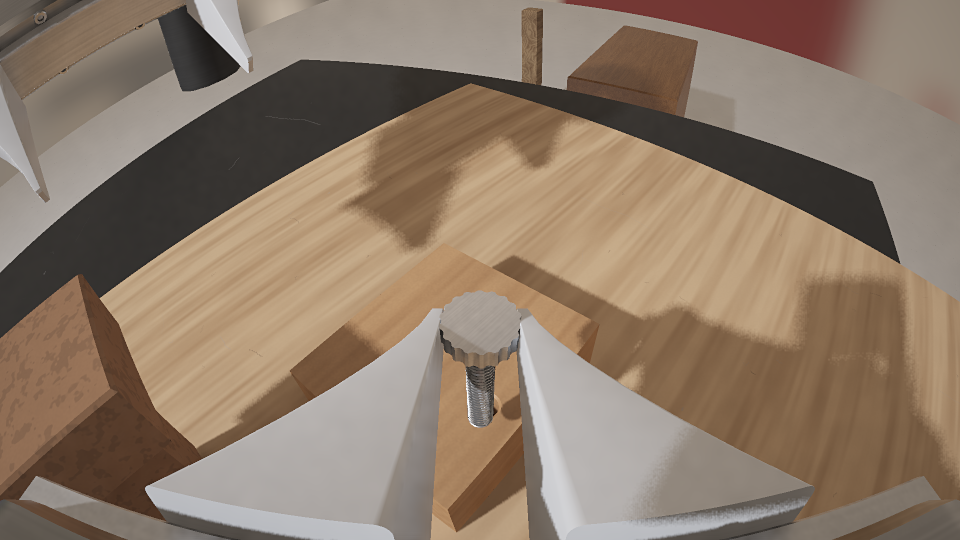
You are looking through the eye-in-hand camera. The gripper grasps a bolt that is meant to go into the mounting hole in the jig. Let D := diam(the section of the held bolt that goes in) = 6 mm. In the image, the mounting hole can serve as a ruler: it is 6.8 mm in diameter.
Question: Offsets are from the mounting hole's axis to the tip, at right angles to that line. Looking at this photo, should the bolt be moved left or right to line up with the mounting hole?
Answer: It should be moved right.
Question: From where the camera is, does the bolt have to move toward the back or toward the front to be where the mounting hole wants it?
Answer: back
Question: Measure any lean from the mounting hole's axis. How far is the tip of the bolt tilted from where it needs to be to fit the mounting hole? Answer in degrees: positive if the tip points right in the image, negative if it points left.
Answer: -2.3°
